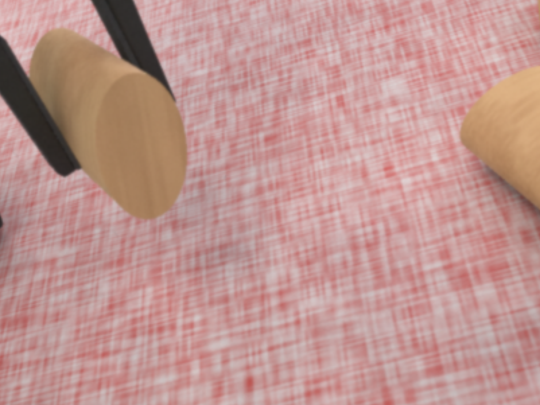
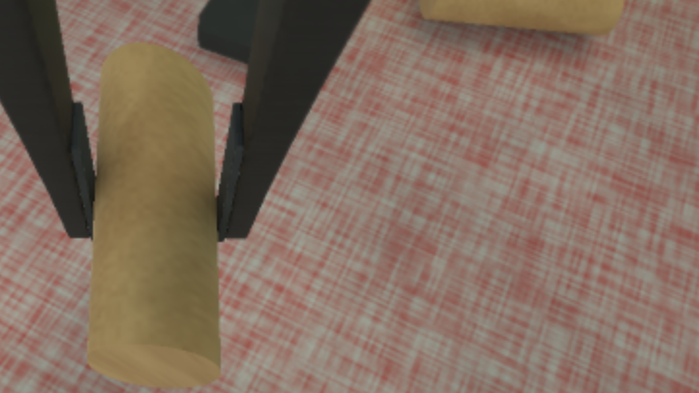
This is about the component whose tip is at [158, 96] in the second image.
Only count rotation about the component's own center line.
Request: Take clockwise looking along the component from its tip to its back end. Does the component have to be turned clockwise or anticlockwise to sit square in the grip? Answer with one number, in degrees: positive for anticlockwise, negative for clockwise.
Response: 18
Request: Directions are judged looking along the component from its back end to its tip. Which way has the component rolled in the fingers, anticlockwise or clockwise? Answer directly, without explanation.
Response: anticlockwise
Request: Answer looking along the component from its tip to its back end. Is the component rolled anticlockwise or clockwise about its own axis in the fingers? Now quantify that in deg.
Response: 18 degrees clockwise
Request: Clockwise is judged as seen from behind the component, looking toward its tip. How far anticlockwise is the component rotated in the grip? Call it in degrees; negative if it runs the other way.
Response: 18
